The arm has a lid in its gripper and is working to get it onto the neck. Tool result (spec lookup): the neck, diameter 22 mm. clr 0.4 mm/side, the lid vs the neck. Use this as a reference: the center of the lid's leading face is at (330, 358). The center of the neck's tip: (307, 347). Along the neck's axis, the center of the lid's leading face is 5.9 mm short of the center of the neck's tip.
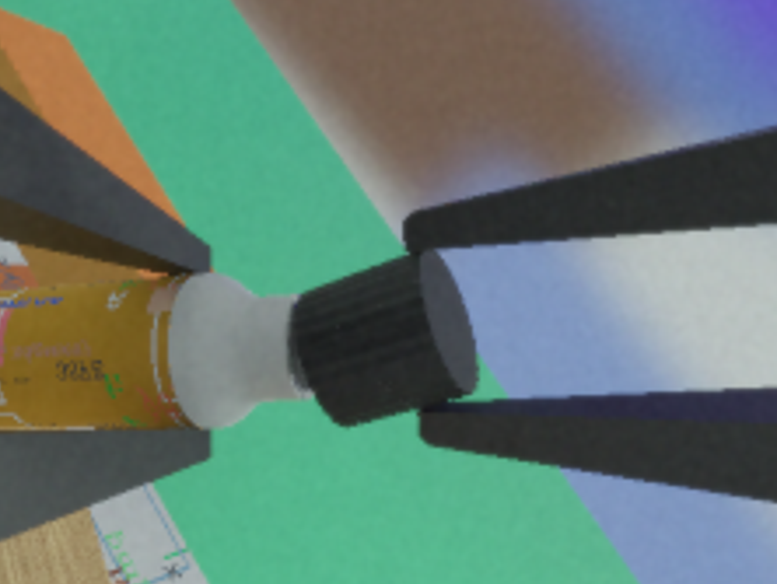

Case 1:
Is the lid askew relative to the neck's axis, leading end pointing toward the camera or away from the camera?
away

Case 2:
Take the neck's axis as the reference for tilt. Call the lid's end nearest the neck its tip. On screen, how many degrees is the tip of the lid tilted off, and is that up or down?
15°, down

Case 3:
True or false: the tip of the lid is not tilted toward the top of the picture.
True
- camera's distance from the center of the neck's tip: 17.6 cm
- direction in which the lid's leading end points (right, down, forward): [-0.83, 0.25, 0.50]
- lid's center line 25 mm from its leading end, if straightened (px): (456, 354)
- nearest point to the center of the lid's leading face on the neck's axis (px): (334, 346)
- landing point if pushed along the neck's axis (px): (302, 359)
